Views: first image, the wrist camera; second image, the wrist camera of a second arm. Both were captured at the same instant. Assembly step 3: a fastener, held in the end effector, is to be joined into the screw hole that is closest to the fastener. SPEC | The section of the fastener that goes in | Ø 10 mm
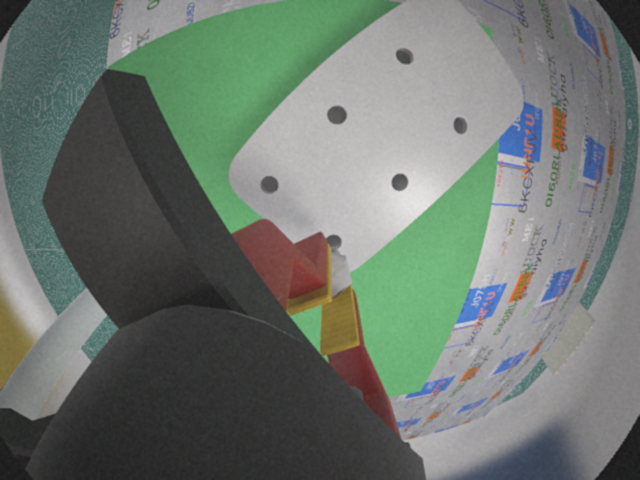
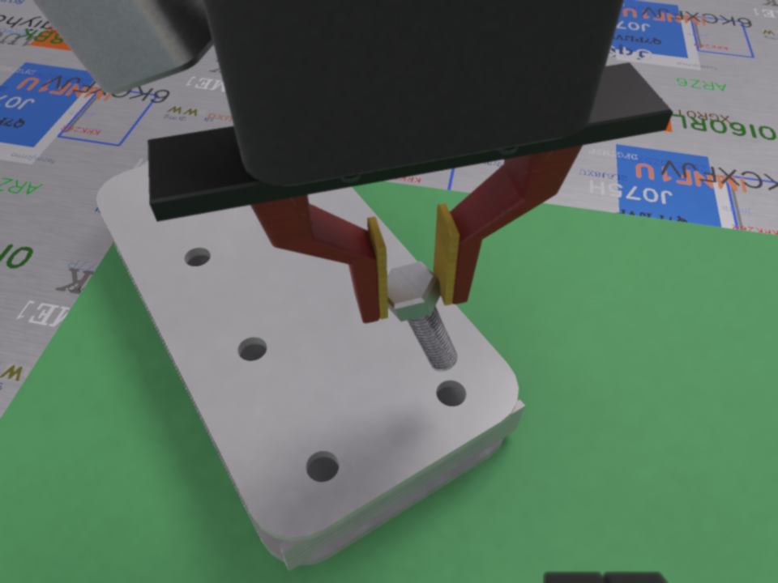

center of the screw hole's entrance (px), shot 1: (333, 242)
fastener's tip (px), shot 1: (331, 255)
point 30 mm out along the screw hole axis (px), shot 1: (336, 268)
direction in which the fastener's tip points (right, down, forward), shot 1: [0.10, -0.11, 0.99]
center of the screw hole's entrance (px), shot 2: (451, 393)
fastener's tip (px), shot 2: (443, 359)
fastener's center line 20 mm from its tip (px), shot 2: (427, 325)
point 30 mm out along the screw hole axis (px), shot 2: (460, 346)
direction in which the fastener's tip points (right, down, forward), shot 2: [0.31, 0.61, 0.73]
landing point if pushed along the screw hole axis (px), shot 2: (437, 396)
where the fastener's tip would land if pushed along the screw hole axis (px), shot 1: (329, 235)
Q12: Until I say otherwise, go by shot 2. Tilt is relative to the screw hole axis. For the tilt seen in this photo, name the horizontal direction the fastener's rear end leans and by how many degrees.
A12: Left, 19°
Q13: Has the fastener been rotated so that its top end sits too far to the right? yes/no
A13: no
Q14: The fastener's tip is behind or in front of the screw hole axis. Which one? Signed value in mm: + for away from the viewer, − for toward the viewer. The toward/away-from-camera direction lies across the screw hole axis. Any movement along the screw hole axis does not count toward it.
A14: -2.5
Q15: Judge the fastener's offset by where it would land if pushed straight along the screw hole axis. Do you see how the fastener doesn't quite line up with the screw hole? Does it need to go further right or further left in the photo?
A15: It needs to go further right.
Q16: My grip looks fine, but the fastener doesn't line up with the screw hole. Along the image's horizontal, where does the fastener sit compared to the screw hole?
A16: To the left of it.
